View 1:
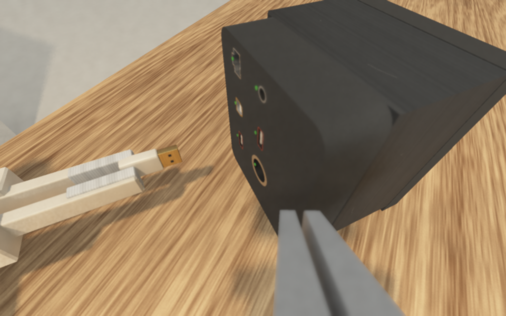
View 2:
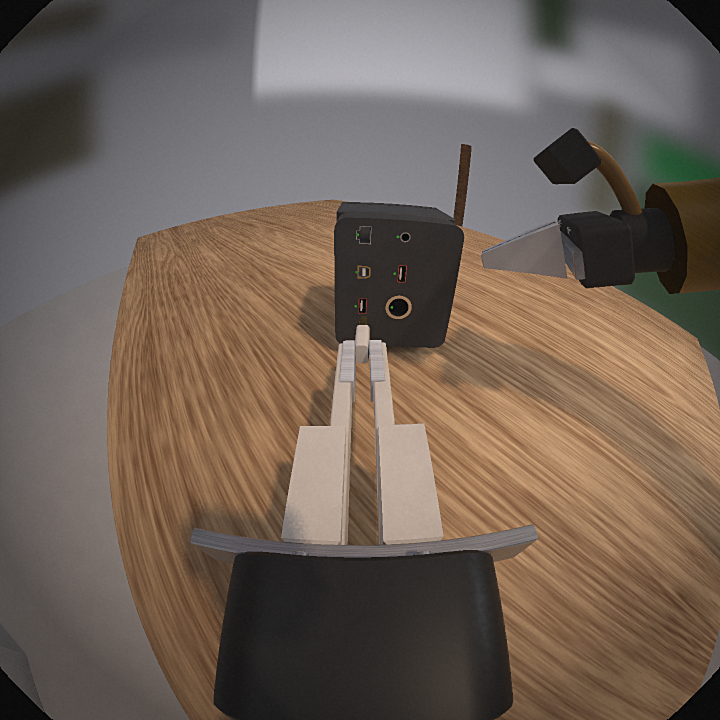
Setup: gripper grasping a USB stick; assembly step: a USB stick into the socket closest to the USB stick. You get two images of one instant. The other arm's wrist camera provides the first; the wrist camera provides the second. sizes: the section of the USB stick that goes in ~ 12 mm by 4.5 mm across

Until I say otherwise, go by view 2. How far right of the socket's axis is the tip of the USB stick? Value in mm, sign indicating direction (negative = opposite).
0.7
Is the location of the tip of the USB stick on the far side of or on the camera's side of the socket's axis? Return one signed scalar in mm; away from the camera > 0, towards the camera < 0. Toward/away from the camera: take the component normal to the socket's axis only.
-7.4
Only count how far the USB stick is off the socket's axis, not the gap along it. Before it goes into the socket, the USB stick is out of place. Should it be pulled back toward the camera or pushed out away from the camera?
Pushed out
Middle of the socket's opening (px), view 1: (240, 140)
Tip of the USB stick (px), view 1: (179, 153)
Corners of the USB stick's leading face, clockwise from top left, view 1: (176, 144), (181, 157), (182, 162), (177, 148)
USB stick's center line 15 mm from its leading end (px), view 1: (155, 160)
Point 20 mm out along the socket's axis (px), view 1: (213, 149)
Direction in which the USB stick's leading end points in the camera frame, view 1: [0.92, -0.30, 0.24]
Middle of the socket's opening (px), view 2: (362, 306)
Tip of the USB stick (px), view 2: (363, 324)
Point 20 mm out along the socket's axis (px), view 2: (362, 318)
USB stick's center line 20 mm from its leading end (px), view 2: (362, 341)
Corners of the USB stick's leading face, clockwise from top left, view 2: (359, 316), (367, 316), (367, 332), (360, 332)
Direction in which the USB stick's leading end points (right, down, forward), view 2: [0.04, -0.60, 0.80]
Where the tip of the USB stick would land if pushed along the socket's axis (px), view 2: (363, 297)
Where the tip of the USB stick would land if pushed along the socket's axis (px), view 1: (240, 133)
